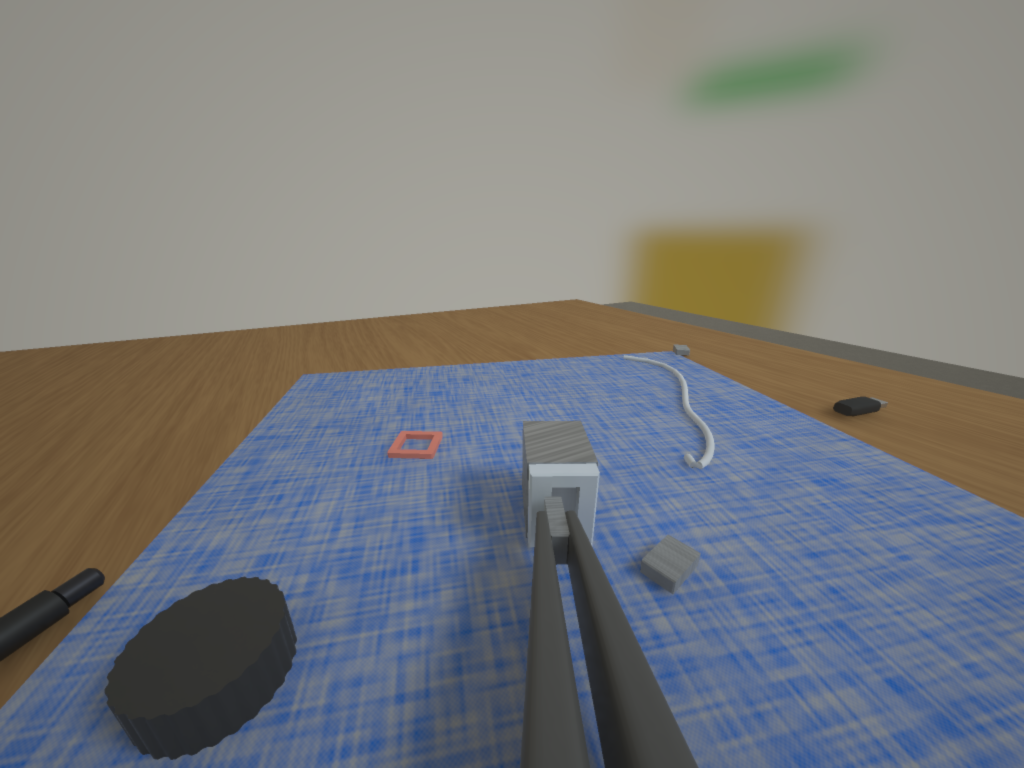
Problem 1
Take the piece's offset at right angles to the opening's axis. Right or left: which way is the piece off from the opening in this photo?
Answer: It's off to the left.
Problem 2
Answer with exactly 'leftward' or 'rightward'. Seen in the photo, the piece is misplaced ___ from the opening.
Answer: leftward
